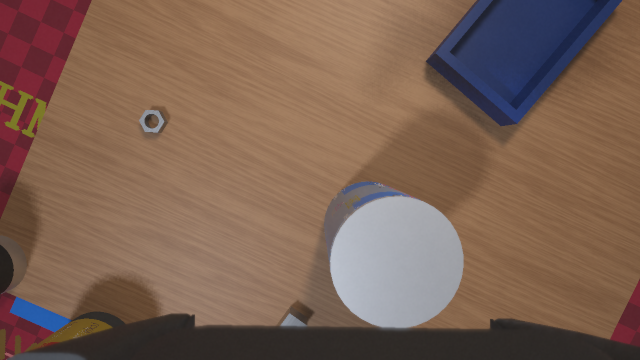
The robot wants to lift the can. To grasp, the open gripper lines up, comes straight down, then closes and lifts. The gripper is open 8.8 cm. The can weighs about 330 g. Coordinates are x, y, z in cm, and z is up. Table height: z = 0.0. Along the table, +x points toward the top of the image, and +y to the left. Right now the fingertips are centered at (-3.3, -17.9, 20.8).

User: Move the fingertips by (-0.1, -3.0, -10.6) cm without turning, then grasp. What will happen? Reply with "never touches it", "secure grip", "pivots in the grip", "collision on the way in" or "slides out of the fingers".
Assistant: secure grip

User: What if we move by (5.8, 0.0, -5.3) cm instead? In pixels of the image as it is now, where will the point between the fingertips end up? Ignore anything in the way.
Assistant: (334, 135)

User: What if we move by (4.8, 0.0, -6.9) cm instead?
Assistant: (333, 159)
